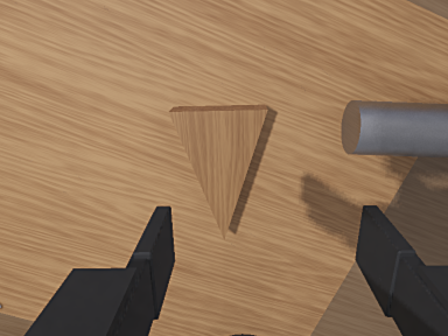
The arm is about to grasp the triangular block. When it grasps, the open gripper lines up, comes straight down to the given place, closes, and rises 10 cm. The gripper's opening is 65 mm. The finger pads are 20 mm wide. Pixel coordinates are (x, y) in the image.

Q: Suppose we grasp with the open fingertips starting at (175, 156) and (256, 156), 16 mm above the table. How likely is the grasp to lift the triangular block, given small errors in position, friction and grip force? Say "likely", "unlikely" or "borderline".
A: borderline
